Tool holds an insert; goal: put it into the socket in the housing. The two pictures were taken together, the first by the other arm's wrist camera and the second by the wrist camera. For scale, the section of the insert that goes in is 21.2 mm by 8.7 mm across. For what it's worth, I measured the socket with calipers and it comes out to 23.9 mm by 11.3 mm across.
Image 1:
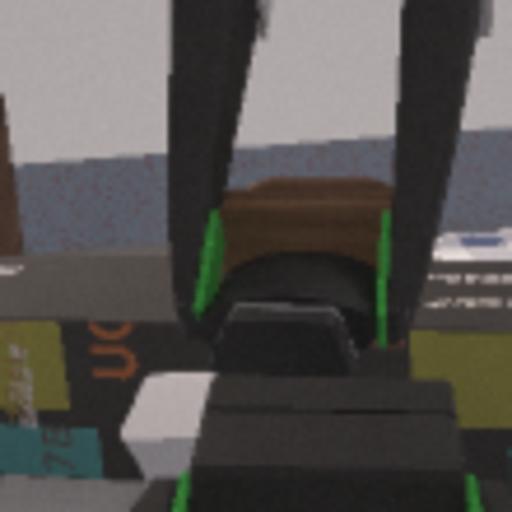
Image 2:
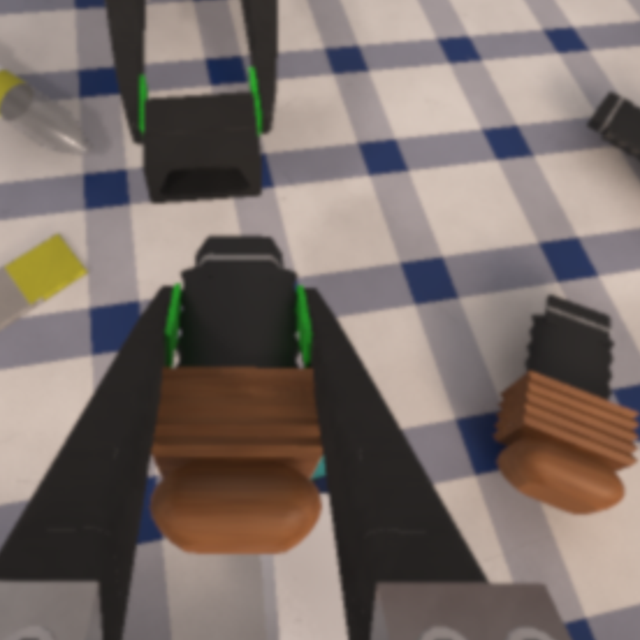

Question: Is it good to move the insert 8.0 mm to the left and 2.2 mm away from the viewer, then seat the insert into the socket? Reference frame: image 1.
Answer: Not yet. That move goes the wrong way. Tilt the insert's rear end 5 degrees to the left and 3 degrees toward the viewer, pivoting on its leading end. Roll it 2 degrees anticlockwise, as seen from its rear end. Move the insert 8.0 mm to the right and 2.2 mm away from the viewer. Then push it straight in.
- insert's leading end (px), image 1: (278, 349)
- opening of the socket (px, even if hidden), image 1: (330, 441)
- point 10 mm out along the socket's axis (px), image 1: (331, 406)
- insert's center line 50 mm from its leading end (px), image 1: (317, 251)
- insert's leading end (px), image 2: (239, 244)
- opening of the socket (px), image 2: (204, 180)
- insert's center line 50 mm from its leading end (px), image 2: (236, 472)
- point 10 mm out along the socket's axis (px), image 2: (205, 211)
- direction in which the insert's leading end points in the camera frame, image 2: [0.00, -0.81, 0.59]
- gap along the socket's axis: 22.2 mm
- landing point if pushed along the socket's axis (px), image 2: (233, 171)
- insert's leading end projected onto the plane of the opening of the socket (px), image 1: (268, 419)
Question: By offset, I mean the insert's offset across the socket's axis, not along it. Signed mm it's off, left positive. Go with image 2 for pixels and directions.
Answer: -7.8 mm
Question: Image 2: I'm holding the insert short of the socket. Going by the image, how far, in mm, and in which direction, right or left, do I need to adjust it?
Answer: 7.8 mm, left
